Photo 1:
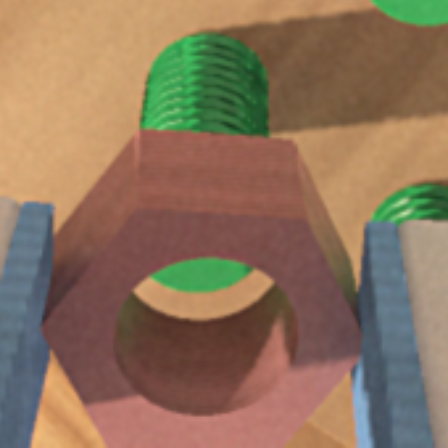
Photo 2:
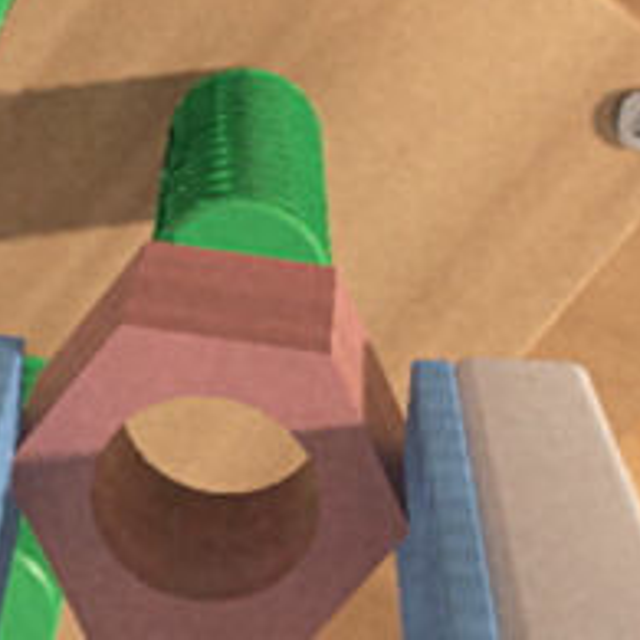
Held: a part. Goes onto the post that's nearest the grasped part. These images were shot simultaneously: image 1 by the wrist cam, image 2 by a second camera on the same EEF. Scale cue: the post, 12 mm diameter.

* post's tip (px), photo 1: (196, 233)
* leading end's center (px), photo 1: (202, 247)
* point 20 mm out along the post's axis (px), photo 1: (183, 412)
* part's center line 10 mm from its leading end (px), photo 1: (206, 336)
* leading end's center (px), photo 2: (223, 399)
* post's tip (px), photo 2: (238, 287)
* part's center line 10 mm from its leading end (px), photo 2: (205, 498)
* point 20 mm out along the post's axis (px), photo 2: (230, 472)
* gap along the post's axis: 7.0 mm
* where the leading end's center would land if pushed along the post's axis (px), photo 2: (226, 339)
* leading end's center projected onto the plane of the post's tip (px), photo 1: (205, 194)

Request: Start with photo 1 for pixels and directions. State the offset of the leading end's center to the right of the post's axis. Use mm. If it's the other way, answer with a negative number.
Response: +0.5

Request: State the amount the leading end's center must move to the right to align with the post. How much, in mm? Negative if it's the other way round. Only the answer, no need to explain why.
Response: -0.5

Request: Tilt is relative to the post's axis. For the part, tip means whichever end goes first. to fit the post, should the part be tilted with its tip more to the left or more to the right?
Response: right

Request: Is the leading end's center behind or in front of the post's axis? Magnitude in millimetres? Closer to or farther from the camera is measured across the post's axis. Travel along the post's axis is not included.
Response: 3.6 mm in front

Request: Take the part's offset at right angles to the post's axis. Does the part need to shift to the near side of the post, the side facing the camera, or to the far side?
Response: far

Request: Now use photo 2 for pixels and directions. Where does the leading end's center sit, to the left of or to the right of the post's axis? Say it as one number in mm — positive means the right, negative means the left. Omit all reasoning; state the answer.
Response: -0.6

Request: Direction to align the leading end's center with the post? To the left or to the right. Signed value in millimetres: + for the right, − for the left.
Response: +0.6
